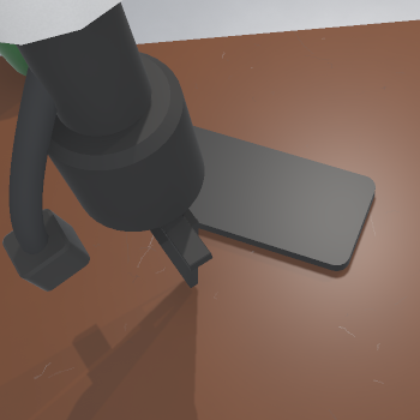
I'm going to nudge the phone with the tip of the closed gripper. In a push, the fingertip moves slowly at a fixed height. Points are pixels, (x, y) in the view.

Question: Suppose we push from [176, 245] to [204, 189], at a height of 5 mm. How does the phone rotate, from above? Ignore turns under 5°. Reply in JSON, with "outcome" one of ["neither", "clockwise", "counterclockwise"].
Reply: {"outcome": "clockwise"}
